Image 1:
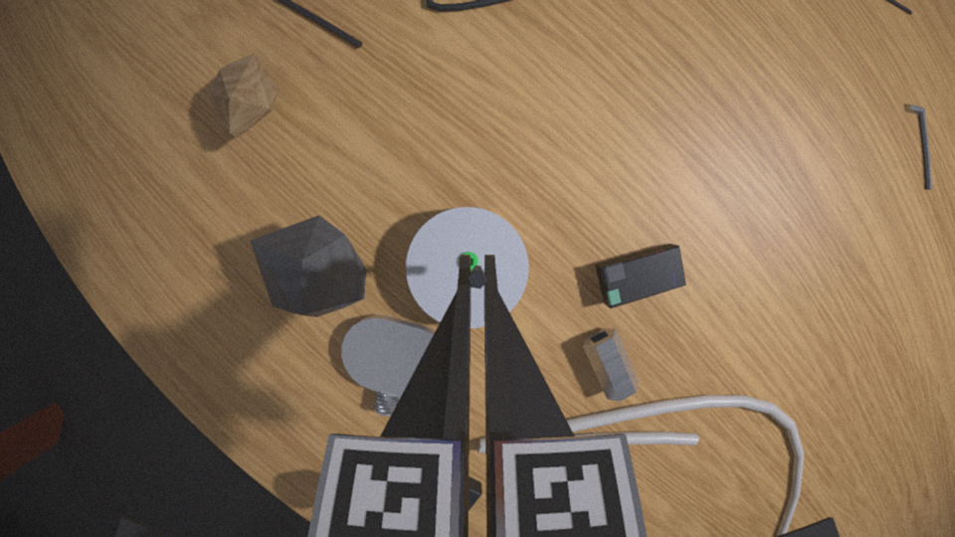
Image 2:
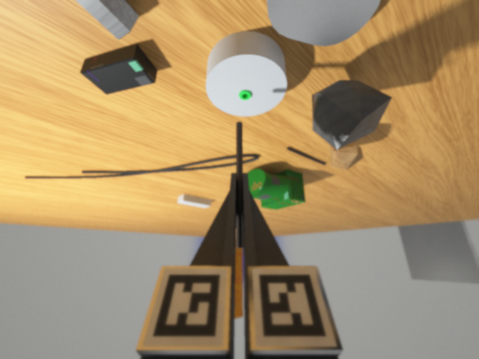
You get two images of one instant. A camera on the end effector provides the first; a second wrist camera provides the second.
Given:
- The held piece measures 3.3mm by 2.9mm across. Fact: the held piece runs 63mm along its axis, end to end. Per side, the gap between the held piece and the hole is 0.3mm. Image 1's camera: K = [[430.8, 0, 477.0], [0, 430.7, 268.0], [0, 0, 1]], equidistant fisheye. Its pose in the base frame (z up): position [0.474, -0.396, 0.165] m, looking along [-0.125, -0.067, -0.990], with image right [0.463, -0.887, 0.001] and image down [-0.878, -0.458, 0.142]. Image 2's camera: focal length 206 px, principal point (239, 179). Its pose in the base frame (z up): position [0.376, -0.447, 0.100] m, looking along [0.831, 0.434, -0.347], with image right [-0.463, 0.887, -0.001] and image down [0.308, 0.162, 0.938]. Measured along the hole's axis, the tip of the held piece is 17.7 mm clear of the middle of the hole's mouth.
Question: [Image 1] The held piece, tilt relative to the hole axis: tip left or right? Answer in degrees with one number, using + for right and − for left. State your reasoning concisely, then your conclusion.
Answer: Tip at (477, 270)
50 mm back along its center line: (477, 276)
If it were straight, that would be at (477, 307)
The difference has a component of 0.7 px left
At about 5.19 px/mm, that's 0.7 / 5.19 = 0.1 mm
Its rear end leans asin(0.1 / 50) = 0° that way
So: 0
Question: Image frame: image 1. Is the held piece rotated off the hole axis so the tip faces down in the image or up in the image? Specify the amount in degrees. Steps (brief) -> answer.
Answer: Tip at (477, 270)
50 mm back along its center line: (477, 276)
If it were straight, that would be at (477, 307)
The difference has a component of 30.8 px up in the image
At about 5.08 px/mm, that's 30.8 / 5.08 = 6.1 mm
Its rear end leans asin(6.1 / 50) = 7° that way, so its tip points down in the image
So: down, 7°
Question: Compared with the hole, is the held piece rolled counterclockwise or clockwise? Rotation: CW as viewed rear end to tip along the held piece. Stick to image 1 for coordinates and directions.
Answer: counterclockwise
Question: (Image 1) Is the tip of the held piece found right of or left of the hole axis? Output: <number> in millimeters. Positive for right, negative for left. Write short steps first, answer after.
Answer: Tip at (477, 270), hole at (468, 261)
Gap along the axis ≈ 17.7 mm
Pushed straight in, it lands at (477, 262)
Its miss has a component of 9.1 px right
Scale that way ≈ 2.87 px/mm
Offset = 9.1 / 2.87 = 3.2 mm
So: 3.2
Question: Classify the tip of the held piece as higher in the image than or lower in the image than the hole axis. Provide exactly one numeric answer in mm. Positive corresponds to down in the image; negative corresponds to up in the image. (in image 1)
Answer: 0.3
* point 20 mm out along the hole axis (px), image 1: (467, 270)
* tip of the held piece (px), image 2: (239, 122)
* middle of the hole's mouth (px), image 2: (245, 96)
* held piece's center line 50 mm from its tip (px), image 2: (239, 219)
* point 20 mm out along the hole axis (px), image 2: (245, 126)
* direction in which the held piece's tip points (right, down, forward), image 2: [0.00, -0.97, 0.23]
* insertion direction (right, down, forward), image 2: [0.00, -0.94, 0.35]
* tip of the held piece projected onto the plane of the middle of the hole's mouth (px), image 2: (239, 95)
